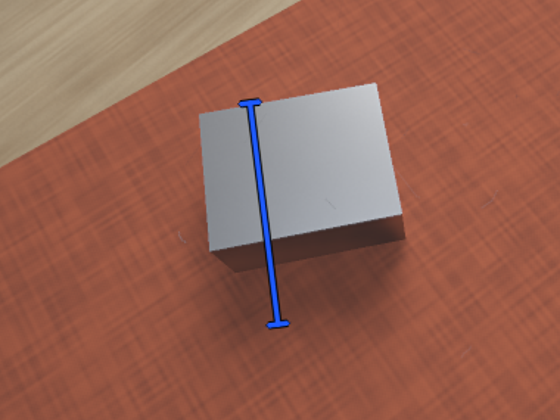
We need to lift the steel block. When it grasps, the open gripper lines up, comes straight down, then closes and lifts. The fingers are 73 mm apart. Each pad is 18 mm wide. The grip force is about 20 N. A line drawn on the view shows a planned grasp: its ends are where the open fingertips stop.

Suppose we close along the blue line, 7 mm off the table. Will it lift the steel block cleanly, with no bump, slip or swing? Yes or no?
Yes
